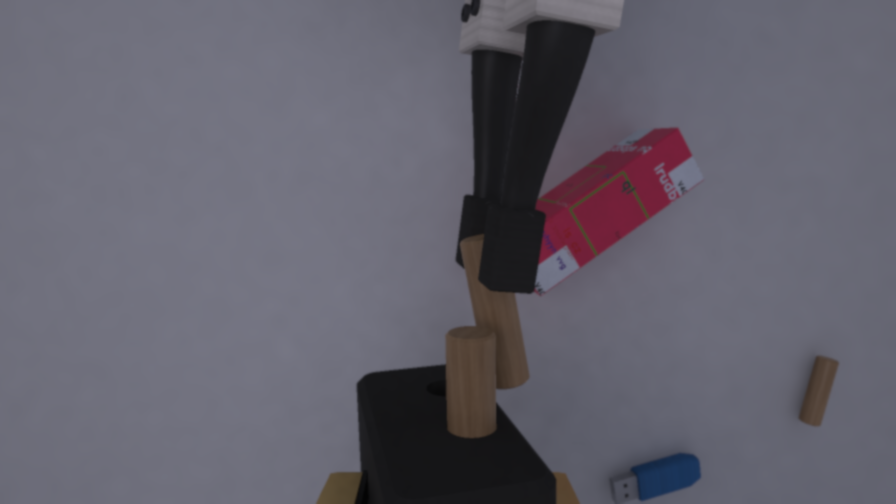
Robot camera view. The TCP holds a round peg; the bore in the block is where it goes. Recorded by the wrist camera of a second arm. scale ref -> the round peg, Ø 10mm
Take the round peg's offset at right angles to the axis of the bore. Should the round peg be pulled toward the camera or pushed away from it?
pushed
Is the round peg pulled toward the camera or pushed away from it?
pulled
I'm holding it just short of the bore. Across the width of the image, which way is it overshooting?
To the right.
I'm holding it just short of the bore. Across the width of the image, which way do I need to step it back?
To the left.
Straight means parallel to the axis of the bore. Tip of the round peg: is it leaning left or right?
Right.
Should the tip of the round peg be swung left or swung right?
It should be swung left.
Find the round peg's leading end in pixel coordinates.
(508, 381)
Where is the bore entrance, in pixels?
(447, 387)
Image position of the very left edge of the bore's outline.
(426, 387)
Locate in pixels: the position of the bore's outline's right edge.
(469, 387)
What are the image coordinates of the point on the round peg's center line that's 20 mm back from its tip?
(492, 297)
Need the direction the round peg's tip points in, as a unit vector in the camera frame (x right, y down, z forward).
[0.19, 0.97, 0.16]
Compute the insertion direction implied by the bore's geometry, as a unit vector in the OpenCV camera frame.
[0.02, 0.99, 0.16]
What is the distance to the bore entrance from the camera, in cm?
14.4 cm
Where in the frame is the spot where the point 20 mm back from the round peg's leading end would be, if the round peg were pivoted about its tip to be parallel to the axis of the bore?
(507, 295)
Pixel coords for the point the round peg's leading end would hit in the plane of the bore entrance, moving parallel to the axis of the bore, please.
(508, 395)
